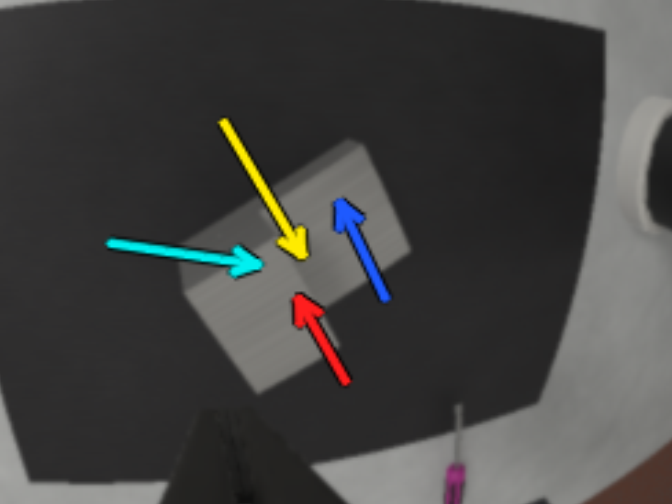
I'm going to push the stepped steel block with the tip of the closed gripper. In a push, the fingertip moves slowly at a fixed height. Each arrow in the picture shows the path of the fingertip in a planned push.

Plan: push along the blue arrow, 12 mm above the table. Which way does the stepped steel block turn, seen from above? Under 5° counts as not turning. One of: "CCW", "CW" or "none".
CCW
